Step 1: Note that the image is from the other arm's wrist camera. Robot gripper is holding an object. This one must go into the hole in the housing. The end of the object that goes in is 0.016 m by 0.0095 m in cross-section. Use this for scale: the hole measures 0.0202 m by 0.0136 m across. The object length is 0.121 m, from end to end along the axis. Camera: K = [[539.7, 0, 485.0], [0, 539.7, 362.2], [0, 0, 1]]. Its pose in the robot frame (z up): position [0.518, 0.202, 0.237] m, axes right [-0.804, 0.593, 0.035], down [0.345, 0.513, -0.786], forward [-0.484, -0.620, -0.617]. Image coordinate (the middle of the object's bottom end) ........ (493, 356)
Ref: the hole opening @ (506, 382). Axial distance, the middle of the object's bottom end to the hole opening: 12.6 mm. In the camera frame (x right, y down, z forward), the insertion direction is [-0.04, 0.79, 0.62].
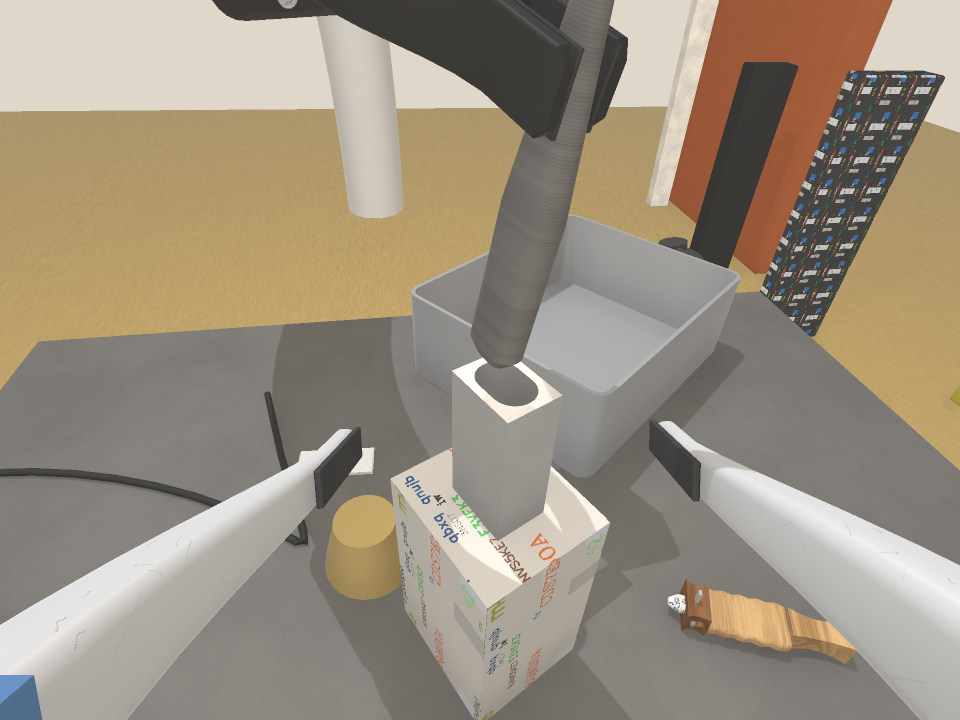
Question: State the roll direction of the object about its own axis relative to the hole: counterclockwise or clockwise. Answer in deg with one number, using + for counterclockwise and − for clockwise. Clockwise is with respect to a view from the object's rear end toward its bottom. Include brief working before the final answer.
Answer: Across its bottom, its midline runs from (482, 344) to (504, 367)
Matched to the hole, that would run from (482, 344) to (504, 367)
So it's rolled about 0°
Answer: 0

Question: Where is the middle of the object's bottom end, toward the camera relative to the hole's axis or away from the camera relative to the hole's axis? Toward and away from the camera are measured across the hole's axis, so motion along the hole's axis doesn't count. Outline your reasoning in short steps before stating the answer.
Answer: Bottom at (493, 356), hole at (506, 382)
Gap along the axis ≈ 12.6 mm
Pushed straight in, it lands at (491, 393)
Its miss has a component of 11.5 px toward the camera
Scale that way ≈ 2.4 px/mm
Offset = 11.5 / 2.4 = 4.8 mm
Answer: Toward

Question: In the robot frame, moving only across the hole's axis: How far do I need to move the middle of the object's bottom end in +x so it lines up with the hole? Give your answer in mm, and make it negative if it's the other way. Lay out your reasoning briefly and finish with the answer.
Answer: Move right ≈ 3.9 mm, along [-0.77, 0.64, 0.00]
Move away from the camera ≈ 4.8 mm, along [-0.64, -0.77, 0.00]
x: 3.9 × -0.77 + 4.8 × -0.64 = -6.1 mm
Answer: -6.1

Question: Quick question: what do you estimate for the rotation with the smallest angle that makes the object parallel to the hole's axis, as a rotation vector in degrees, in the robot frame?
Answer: [8, 6, 0]

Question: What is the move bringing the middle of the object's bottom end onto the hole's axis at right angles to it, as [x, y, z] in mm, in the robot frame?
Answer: [-6.0, -1.2, 0.0]

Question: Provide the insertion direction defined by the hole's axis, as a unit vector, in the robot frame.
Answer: [0.00, 0.00, -1.00]

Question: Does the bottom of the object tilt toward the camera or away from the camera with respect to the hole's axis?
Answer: Away

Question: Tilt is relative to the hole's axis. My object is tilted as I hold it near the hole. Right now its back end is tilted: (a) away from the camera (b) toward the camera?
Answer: b

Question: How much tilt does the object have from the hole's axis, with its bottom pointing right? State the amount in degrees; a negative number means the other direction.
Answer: -10

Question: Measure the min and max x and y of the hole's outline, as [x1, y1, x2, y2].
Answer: [474, 361, 538, 406]

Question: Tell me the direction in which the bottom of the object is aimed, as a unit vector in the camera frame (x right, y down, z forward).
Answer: [-0.20, 0.73, 0.65]

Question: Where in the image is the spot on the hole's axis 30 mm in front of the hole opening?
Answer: (513, 287)

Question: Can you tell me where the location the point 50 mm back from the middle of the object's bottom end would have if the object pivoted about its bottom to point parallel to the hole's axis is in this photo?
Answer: (504, 154)
